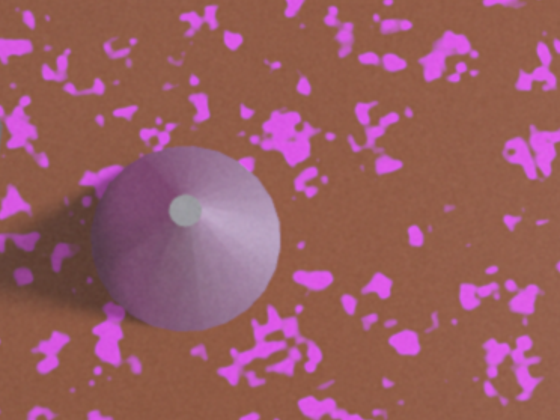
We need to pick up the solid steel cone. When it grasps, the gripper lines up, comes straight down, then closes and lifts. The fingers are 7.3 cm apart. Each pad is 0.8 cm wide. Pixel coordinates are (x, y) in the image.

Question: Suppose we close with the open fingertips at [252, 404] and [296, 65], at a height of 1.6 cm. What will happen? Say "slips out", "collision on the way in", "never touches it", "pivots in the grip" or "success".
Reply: never touches it
